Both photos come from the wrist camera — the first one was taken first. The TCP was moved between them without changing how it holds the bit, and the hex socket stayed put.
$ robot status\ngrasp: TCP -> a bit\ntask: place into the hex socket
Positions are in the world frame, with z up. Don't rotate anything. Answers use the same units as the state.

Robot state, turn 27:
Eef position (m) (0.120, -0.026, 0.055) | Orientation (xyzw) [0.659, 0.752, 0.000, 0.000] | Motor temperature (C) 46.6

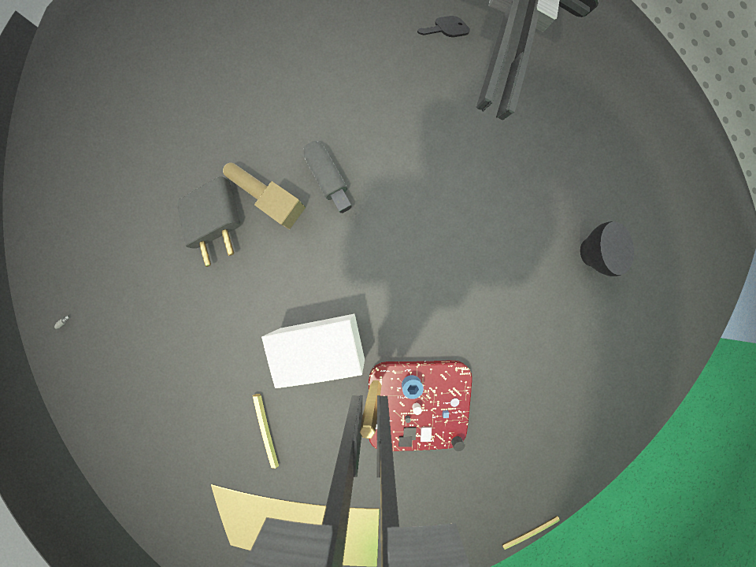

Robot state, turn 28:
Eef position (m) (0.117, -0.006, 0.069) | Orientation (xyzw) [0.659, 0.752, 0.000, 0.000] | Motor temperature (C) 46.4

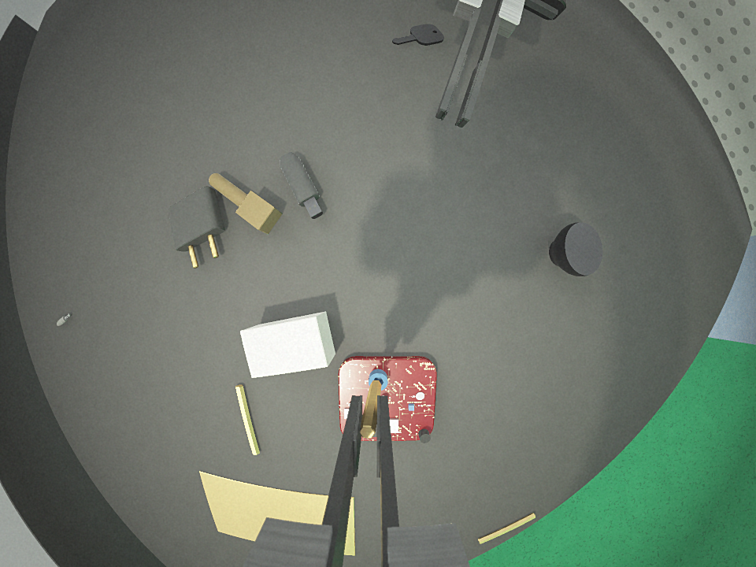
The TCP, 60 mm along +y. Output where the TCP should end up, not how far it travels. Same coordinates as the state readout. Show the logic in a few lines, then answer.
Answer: Now at (0.117, -0.006, 0.069)
Move by (0.000, 0.060, 0.000)
x: 0.117 + 0.000 = 0.117
y: -0.006 + 0.060 = 0.054
z: 0.069 + 0.000 = 0.069
=> (0.117, 0.054, 0.069)
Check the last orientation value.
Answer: [0.659, 0.752, 0.000, 0.000]
